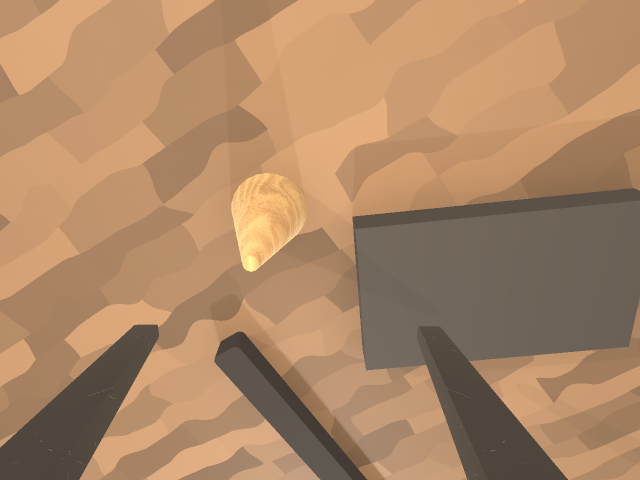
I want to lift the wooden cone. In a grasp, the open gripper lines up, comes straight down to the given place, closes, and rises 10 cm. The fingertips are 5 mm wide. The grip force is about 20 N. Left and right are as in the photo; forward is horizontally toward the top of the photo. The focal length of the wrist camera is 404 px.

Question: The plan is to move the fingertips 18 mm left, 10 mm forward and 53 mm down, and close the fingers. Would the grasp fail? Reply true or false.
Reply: false

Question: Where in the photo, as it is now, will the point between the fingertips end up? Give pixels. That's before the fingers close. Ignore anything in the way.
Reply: [256, 242]

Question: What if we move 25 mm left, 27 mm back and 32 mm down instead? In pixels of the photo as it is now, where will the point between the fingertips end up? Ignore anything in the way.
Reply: [237, 340]

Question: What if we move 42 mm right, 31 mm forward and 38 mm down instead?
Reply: [396, 208]
